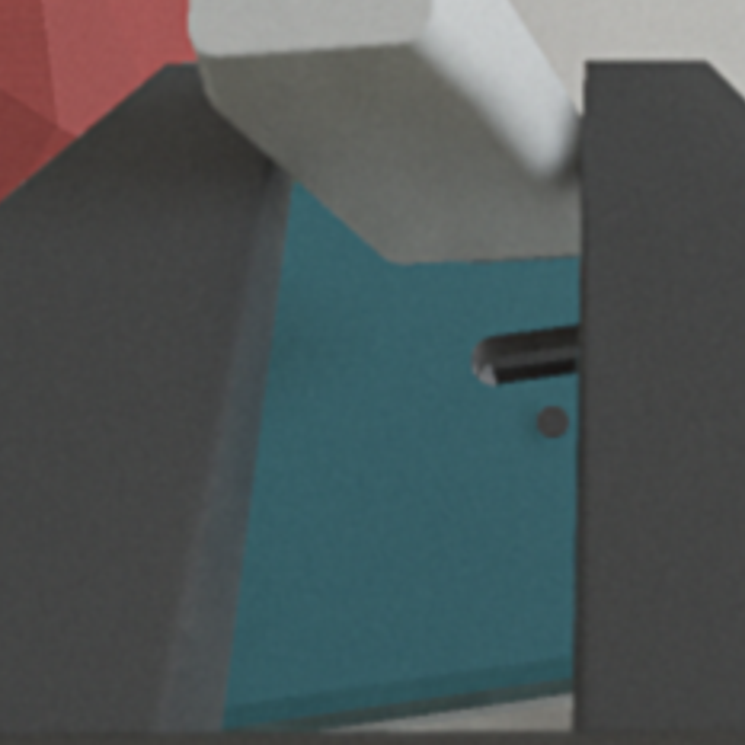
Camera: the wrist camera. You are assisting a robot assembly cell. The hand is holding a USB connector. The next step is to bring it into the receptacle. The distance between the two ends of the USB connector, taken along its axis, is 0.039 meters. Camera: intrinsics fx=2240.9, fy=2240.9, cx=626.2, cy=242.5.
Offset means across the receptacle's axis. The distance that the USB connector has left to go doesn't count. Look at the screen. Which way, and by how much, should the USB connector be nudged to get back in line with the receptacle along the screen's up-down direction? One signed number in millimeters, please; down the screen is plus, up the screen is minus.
+4 mm
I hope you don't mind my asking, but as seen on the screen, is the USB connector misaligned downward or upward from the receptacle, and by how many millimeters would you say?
Upward, 4 mm
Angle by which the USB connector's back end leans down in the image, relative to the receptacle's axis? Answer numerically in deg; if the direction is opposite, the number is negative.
0
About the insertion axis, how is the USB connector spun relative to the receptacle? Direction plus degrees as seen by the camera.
CW 8°
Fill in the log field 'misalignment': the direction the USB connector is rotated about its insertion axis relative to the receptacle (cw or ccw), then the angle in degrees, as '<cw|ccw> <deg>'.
cw 8
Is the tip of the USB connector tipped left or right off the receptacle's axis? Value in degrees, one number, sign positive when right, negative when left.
+11
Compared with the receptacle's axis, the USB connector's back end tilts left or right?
left
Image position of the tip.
(524, 241)
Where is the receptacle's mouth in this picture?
(543, 353)
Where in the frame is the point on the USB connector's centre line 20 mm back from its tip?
(431, 133)
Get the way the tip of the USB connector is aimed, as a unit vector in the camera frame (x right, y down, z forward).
[0.18, 0.26, 0.95]
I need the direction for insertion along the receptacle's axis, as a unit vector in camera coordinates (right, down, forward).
[0.00, 0.27, 0.96]
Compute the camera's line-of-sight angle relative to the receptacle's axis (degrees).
13
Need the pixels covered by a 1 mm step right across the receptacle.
16.1
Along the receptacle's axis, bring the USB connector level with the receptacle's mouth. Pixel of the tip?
(533, 298)
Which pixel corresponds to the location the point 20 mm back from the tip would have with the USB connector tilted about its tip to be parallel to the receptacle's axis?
(507, 129)
